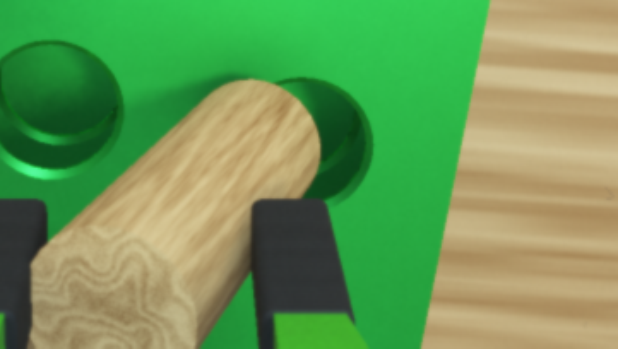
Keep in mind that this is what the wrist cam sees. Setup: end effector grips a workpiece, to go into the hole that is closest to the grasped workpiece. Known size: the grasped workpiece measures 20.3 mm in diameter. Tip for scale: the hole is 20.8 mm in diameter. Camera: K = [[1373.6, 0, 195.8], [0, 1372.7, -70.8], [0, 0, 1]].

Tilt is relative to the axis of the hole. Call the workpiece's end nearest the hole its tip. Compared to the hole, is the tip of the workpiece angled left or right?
Right.
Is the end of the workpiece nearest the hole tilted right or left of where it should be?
right
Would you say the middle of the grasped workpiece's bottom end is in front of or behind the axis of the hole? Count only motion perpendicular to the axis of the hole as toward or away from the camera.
In front
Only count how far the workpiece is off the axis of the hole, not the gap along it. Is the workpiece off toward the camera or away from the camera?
toward the camera
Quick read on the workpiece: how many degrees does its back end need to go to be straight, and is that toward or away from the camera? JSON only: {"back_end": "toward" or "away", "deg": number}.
{"back_end": "away", "deg": 5}
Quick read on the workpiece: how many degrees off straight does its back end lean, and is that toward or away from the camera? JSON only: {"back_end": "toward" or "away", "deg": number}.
{"back_end": "toward", "deg": 5}
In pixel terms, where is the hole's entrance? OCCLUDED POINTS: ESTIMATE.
(301, 146)
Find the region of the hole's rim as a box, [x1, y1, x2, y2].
[235, 83, 366, 208]
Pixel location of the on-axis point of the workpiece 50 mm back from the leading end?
(141, 275)
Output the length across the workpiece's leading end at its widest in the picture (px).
136 px
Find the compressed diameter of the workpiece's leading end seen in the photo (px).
123 px
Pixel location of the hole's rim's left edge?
(236, 157)
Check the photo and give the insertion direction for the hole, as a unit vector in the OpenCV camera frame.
[0.00, -0.19, 0.98]
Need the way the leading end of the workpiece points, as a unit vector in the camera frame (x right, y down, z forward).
[0.30, -0.16, 0.94]
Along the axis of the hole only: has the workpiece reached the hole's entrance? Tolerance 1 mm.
No
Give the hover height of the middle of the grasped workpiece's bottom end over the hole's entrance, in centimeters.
1.04 cm
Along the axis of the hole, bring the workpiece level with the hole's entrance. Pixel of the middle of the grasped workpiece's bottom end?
(251, 122)
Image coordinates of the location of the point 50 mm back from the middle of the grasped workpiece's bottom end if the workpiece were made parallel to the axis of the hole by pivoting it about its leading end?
(272, 295)
